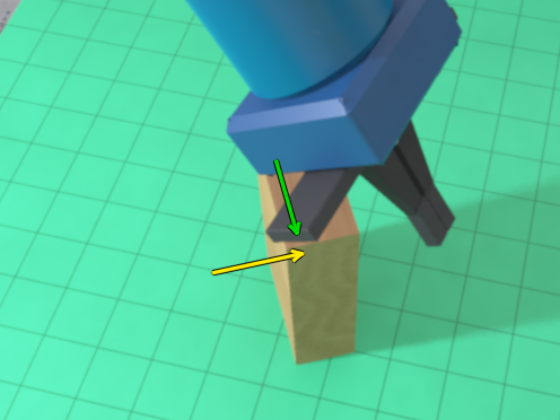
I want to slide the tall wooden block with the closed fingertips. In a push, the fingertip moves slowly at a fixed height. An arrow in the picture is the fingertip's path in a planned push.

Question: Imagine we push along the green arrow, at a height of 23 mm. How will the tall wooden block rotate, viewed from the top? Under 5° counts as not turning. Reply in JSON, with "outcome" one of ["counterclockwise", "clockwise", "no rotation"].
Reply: {"outcome": "no rotation"}
